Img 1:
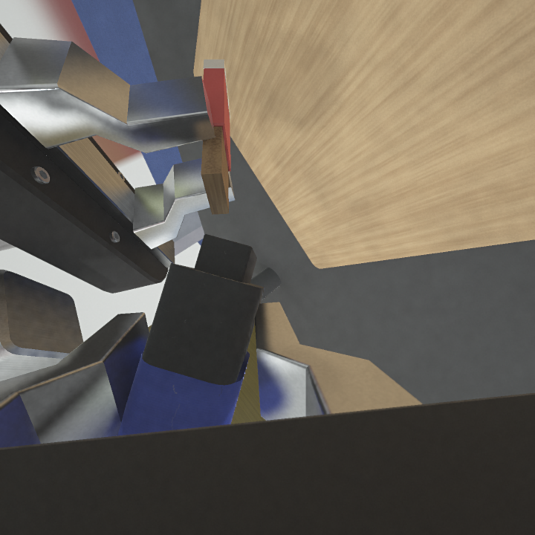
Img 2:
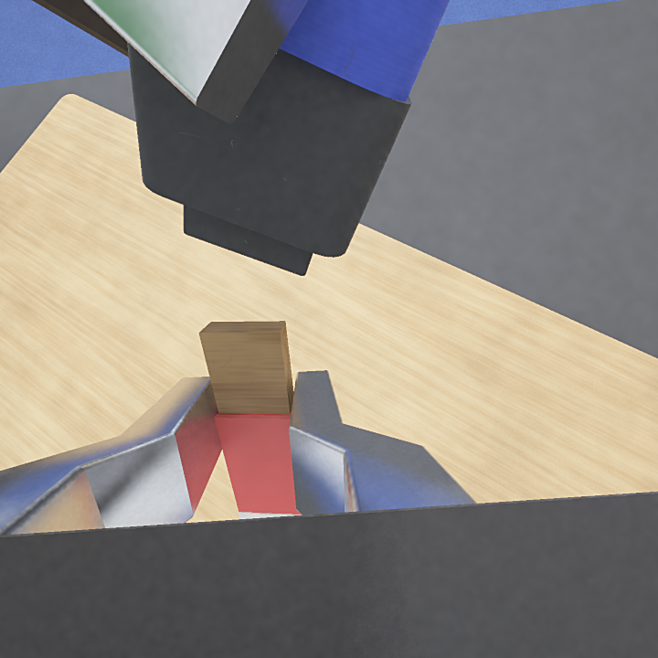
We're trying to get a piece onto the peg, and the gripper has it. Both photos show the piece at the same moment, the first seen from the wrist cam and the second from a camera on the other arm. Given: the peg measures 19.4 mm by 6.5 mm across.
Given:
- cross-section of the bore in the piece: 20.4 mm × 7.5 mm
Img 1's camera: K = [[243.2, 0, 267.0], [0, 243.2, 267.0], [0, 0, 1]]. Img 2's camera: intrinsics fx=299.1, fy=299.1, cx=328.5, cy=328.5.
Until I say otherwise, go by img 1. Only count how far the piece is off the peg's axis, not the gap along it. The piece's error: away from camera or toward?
Away from the camera.
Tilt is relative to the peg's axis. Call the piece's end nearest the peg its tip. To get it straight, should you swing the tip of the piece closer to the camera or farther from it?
farther
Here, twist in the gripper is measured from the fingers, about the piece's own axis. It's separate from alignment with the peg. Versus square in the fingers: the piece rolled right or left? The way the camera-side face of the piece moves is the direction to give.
left
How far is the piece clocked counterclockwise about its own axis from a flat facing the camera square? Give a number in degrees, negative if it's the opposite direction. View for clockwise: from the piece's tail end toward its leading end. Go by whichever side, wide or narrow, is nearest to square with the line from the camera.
10.5
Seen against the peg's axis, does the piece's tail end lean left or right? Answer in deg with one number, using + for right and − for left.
-16.4
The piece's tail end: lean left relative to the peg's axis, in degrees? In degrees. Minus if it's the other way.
16.4
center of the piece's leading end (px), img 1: (235, 247)
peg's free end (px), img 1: (216, 196)
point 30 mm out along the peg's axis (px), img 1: (215, 272)
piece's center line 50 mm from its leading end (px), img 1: (191, 397)
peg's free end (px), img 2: (243, 326)
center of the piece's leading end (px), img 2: (254, 240)
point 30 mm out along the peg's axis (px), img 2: (218, 190)
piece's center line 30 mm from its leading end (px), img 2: (283, 83)
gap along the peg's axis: 19.2 mm
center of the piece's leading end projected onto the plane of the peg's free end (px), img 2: (265, 317)
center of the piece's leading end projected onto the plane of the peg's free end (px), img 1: (233, 203)
